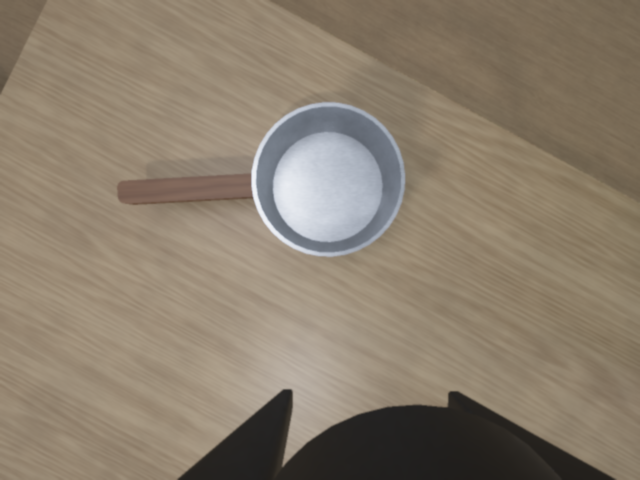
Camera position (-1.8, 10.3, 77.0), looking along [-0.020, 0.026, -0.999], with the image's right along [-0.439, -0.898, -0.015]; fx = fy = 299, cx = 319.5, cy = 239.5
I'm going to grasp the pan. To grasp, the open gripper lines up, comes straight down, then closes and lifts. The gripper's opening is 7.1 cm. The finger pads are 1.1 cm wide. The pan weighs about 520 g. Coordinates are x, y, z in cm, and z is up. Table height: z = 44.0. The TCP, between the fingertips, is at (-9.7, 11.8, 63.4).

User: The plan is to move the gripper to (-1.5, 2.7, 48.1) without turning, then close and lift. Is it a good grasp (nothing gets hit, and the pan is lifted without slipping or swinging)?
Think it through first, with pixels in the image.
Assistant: Open fingertips: (357, 193) and (431, 193)
Their height above the table: 4.1 cm
Way in: clear.
The fingers overlap it by 1.0 cm from their tips.
Width at the pads: 0.5 cm
Once gripped, the pads press on it about 10° from head-on.
Weight: about 520 g
Center of mass: (318, 185), 7.8 cm horizontally from the middle of where it's gripped
That's more twist than the pads can resist.
Answer: No.

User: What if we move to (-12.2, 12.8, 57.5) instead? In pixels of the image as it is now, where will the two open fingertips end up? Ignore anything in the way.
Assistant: (306, 388) and (413, 389)

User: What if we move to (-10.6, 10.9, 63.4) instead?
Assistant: (318, 407) and (473, 409)
